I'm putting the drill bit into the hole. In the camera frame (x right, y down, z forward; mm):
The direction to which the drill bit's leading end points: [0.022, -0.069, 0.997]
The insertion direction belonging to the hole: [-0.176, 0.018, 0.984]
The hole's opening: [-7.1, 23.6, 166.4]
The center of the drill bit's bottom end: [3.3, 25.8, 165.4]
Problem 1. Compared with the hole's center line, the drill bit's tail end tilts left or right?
Left
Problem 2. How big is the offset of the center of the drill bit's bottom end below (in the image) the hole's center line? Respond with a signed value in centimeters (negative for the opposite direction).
0.2
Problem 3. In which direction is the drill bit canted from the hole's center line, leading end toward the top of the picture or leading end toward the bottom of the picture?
Up
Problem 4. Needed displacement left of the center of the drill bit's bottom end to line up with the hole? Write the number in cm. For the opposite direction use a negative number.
1.0
